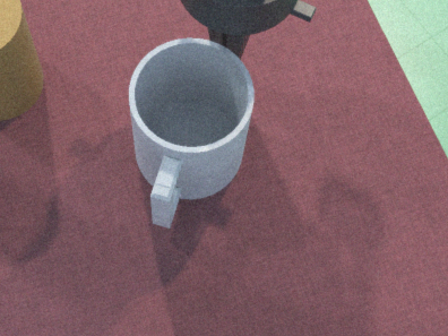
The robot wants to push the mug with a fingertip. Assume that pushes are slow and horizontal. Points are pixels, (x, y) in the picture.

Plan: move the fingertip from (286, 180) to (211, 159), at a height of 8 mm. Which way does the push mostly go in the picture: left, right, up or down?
left

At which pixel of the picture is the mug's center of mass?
(187, 134)

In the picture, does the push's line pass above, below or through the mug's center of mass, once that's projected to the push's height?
Through it

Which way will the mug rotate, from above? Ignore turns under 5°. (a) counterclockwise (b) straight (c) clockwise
b
